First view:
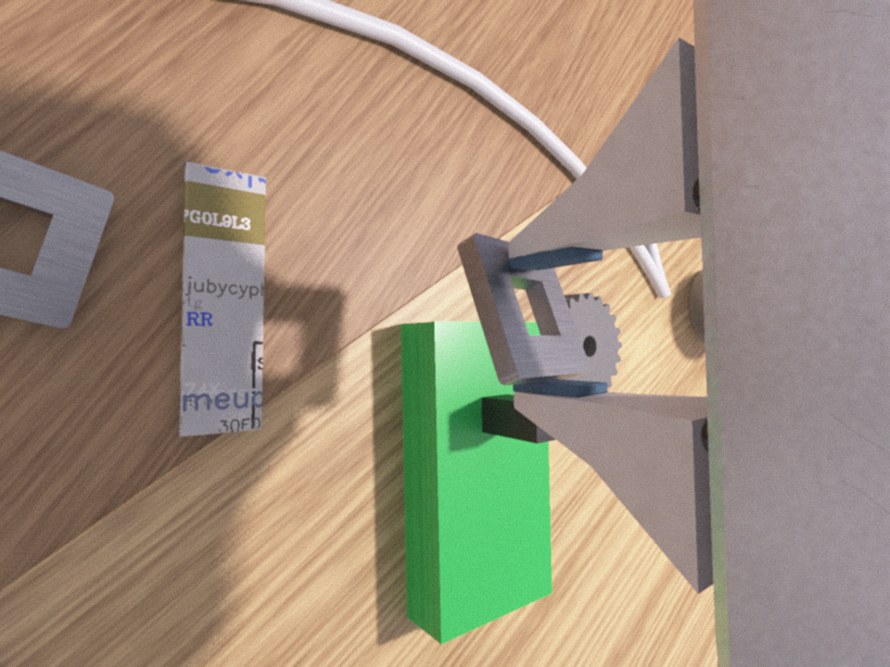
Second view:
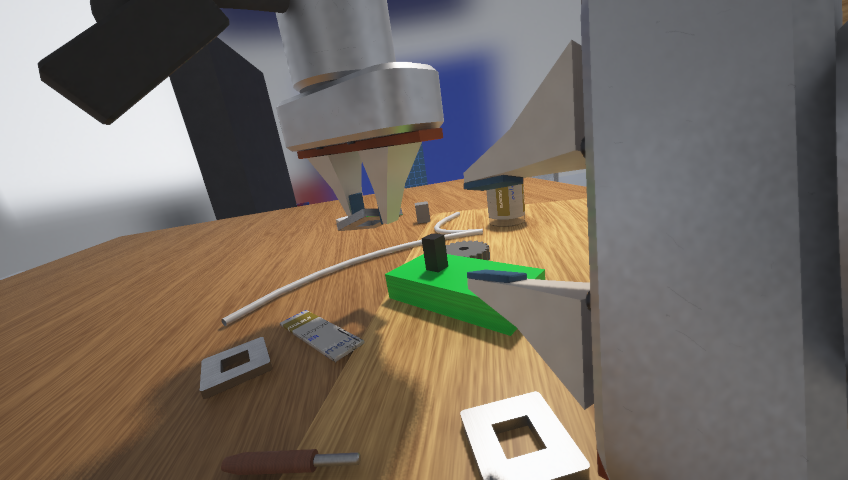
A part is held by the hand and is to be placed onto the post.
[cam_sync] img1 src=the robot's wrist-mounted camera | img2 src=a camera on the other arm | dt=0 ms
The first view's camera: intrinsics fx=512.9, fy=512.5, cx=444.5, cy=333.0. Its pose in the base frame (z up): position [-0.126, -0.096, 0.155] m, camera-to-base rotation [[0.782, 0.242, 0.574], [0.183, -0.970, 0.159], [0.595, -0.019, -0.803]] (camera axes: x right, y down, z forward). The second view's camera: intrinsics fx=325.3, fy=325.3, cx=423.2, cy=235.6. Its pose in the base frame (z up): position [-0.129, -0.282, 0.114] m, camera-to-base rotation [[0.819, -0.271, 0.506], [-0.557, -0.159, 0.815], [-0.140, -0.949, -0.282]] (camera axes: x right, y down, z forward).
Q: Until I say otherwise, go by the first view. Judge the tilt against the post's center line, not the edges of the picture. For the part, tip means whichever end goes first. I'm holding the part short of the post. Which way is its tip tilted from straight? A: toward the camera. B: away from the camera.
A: A
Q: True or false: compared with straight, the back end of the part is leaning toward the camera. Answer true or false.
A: false
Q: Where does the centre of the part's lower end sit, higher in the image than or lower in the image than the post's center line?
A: Higher
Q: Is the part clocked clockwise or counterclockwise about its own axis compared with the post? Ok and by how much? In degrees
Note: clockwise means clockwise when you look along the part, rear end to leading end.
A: Counterclockwise, 1°
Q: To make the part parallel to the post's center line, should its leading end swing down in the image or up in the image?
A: Up
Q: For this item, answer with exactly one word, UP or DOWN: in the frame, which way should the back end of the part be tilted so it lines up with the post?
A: DOWN
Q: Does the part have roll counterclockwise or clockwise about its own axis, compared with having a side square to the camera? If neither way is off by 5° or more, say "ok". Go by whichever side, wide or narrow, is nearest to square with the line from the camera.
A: Clockwise
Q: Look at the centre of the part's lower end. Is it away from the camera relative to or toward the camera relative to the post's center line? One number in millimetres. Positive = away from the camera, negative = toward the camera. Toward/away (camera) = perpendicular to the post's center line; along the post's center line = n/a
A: -32.1
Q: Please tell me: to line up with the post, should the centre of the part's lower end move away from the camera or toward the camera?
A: Away
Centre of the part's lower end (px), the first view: x=518, y=315
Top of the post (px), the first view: x=550, y=421
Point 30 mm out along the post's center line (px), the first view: x=637, y=435
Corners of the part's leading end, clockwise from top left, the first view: x=454, y=243, x=532, y=261, x=573, y=378, x=499, y=386
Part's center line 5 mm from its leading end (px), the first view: x=534, y=307
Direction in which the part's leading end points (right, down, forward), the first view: [-0.71, 0.37, 0.60]
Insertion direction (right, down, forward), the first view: [-0.60, 0.02, 0.80]
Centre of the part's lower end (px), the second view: x=370, y=223
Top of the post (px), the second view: x=432, y=236
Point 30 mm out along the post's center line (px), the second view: x=427, y=196
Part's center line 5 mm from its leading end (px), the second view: x=369, y=216
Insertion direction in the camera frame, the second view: [0.14, 0.95, 0.28]
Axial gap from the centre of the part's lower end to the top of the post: 16.5 mm
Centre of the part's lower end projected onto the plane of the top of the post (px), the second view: x=374, y=244
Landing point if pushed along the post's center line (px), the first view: x=475, y=318
